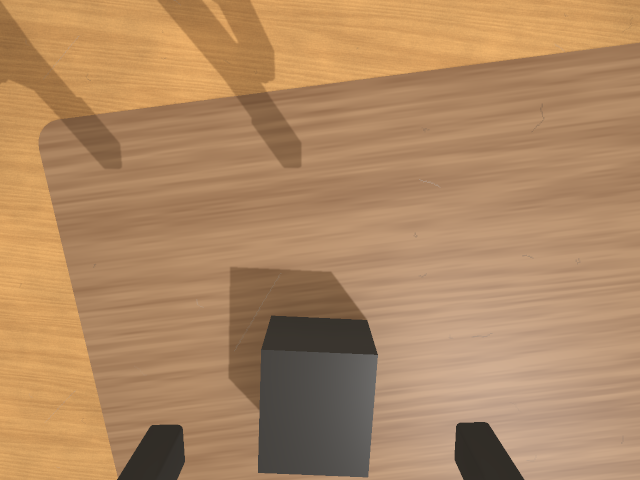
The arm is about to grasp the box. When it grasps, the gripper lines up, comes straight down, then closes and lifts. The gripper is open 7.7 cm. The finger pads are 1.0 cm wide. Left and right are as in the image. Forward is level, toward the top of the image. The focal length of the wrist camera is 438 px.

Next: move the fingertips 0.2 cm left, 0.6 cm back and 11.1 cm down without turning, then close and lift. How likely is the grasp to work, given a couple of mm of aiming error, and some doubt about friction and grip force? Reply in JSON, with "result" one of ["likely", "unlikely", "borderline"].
{"result": "borderline"}
